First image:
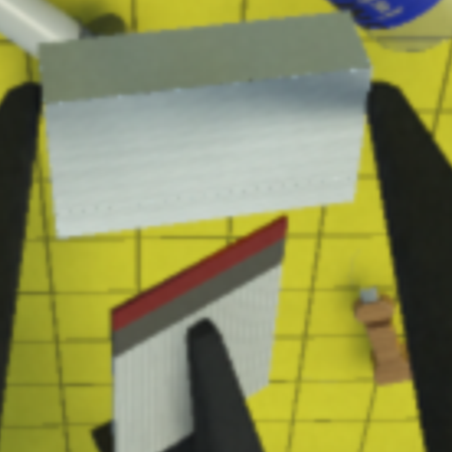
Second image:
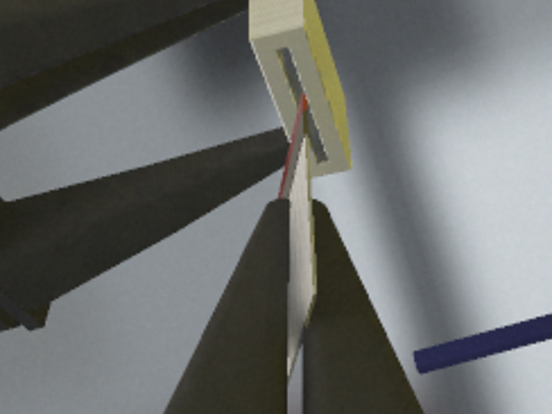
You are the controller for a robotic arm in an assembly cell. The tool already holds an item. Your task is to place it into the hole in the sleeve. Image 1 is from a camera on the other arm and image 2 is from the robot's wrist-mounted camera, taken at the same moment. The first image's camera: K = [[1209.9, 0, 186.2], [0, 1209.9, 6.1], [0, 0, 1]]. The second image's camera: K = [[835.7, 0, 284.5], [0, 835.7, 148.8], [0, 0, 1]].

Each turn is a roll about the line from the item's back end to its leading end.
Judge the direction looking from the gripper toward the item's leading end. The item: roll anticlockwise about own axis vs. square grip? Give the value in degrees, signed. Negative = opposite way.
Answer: -8

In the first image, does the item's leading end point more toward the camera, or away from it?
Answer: toward

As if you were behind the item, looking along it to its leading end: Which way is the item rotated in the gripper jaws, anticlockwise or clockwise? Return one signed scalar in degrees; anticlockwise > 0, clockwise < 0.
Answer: -8

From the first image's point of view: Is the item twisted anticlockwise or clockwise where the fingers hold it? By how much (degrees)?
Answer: anticlockwise, 8°
